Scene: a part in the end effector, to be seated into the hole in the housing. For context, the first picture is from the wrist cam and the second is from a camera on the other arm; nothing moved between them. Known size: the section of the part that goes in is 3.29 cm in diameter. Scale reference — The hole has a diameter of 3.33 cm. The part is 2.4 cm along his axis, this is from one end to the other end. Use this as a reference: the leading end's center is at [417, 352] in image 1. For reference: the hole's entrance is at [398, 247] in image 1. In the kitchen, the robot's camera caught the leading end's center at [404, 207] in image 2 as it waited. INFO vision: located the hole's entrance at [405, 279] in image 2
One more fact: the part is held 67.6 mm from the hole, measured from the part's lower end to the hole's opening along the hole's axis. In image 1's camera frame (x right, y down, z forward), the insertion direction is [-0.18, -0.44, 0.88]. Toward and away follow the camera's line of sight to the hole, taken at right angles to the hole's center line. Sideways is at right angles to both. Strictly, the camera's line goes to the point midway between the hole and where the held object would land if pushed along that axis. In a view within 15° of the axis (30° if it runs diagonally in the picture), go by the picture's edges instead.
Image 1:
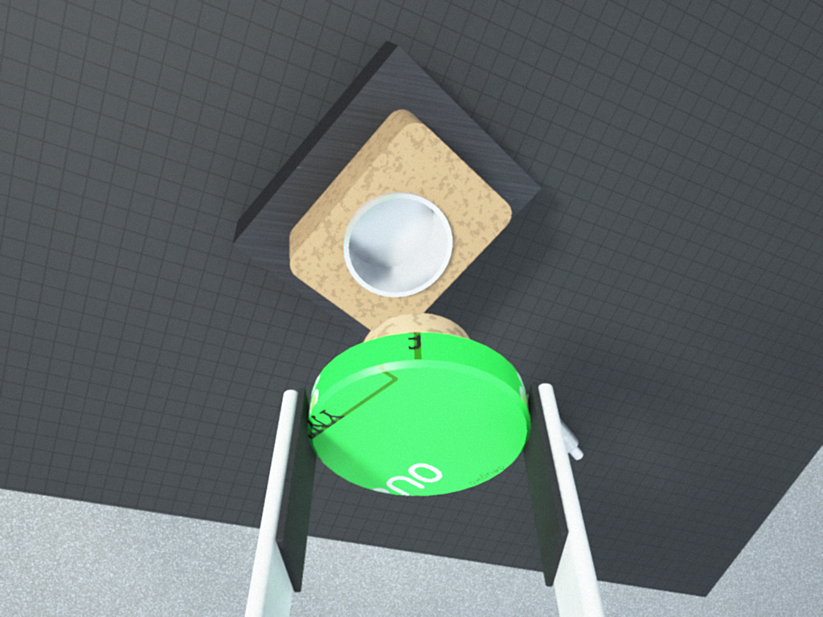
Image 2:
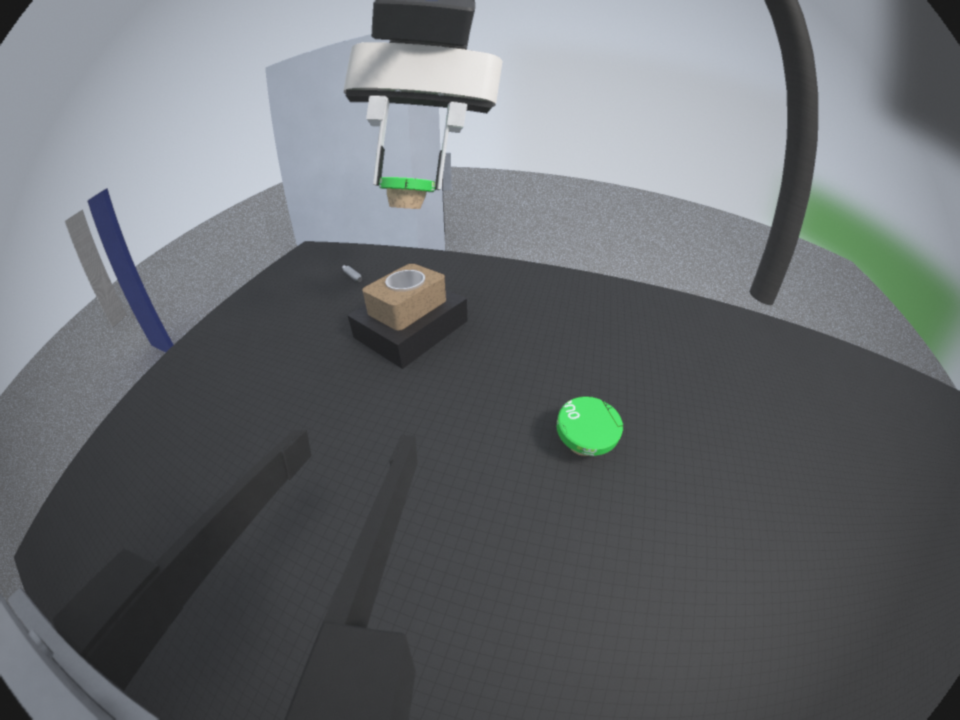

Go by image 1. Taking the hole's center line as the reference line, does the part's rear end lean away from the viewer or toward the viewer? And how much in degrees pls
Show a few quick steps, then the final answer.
Leading end at [417, 352]
20 mm back along its center line: [418, 422]
If it were straight, that would be at [435, 401]
The difference has a component of 16.3 px away from the viewer
At about 3.85 px/mm, that's 16.3 / 3.85 = 4.2 mm
Its rear end leans asin(4.2 / 20) = 12° that way, so its leading end points toward the viewer
=> Away, 12°
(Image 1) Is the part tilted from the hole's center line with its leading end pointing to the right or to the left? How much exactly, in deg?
Right, 14°
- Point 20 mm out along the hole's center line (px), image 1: [409, 270]
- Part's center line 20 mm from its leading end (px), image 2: [407, 184]
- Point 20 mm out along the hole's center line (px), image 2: [402, 259]
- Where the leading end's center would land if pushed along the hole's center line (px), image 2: [412, 278]
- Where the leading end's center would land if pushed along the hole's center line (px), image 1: [379, 250]
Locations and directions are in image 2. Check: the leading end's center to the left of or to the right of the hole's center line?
Right
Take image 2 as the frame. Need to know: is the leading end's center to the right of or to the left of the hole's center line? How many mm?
Right, 6.6 mm
